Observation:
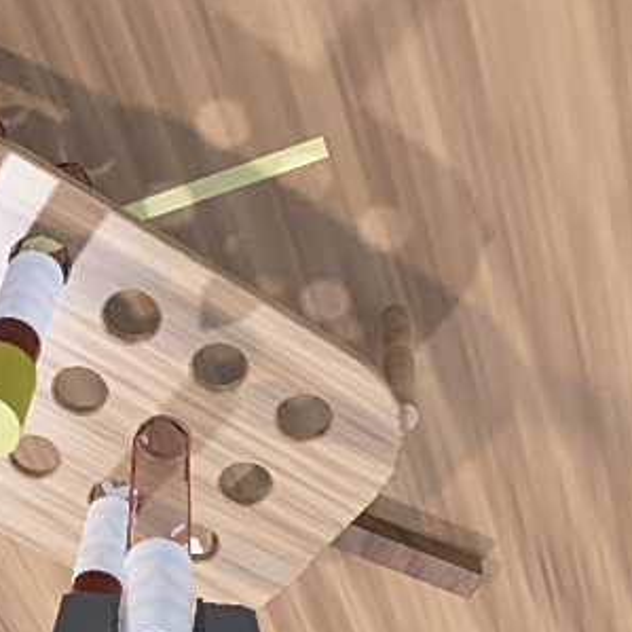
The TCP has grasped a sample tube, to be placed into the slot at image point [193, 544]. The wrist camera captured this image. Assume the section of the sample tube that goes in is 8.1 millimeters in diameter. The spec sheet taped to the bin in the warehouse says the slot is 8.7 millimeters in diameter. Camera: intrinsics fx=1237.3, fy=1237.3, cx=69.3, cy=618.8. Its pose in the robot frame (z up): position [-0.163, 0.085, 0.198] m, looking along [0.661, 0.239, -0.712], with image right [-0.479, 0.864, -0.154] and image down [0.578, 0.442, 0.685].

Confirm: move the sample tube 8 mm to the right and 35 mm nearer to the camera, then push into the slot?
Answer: No. That move goes the wrong way. Swing the sample tube's back end 4° to the left and 7° further from the camera, pivoting on its tip. Move the sample tube 8 mm to the right and 35 mm further from the camera. Then slide it straight in.
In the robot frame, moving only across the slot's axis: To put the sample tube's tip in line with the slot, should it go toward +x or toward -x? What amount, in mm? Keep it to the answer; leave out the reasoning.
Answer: 28 mm +x
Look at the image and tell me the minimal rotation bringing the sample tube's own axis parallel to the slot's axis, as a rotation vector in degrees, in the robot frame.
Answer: [1, 8, 0]
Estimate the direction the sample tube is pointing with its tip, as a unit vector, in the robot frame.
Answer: [0.14, -0.02, -0.99]
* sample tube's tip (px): (161, 420)
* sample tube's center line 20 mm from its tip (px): (160, 492)
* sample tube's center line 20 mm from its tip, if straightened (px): (146, 505)
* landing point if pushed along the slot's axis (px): (171, 366)
